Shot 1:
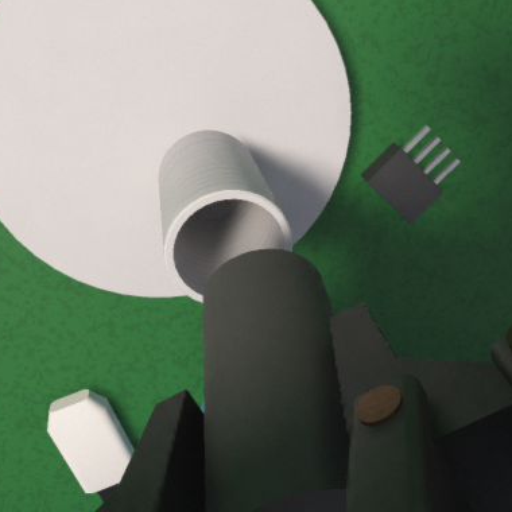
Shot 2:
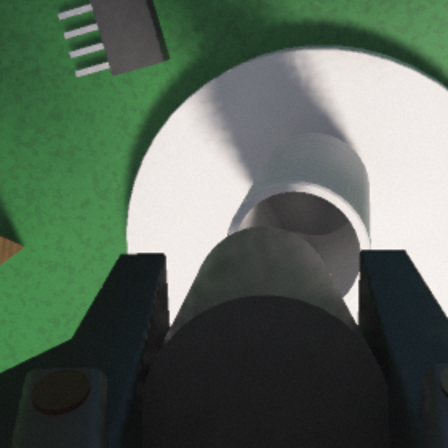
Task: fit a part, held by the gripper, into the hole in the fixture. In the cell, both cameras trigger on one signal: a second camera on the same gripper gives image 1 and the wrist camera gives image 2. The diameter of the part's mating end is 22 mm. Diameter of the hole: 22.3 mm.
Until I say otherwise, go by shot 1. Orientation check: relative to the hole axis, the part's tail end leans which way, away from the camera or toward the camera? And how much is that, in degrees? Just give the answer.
10 degrees away
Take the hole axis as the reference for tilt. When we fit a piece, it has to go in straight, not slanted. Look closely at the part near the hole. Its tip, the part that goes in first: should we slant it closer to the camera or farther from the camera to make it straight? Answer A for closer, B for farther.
B
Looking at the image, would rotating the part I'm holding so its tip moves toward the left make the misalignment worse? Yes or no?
No
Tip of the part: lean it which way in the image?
Left
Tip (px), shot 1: (263, 297)
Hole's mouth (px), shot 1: (230, 251)
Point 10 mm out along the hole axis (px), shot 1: (237, 275)
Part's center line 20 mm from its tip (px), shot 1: (281, 393)
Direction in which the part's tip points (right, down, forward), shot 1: [-0.15, -0.53, 0.83]
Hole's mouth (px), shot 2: (297, 253)
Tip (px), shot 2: (263, 295)
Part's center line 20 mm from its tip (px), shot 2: (264, 342)
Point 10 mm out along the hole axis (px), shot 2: (291, 275)
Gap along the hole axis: 19.8 mm
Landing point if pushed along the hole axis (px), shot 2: (279, 248)
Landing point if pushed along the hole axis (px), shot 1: (245, 245)
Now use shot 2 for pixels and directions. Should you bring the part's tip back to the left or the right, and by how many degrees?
The right, 6°
